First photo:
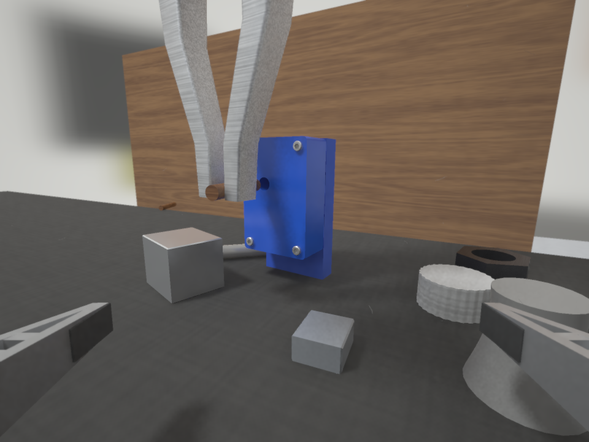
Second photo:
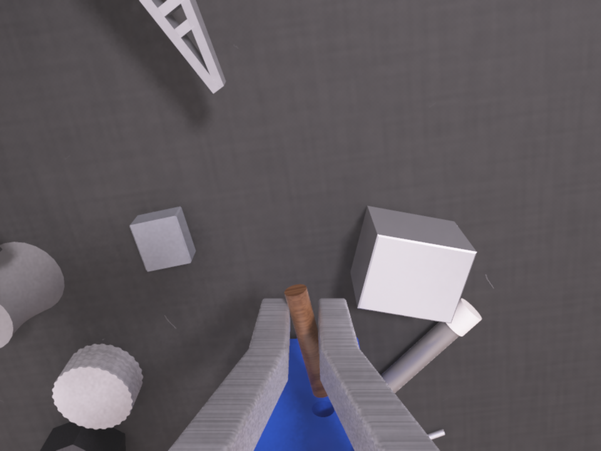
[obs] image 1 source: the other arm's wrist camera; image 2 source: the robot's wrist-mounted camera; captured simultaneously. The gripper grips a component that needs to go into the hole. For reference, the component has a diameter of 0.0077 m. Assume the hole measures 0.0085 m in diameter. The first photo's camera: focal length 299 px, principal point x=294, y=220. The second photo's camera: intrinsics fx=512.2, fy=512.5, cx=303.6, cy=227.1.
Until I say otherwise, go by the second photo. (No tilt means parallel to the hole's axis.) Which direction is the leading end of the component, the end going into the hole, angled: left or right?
right

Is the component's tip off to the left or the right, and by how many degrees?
The right, 11°
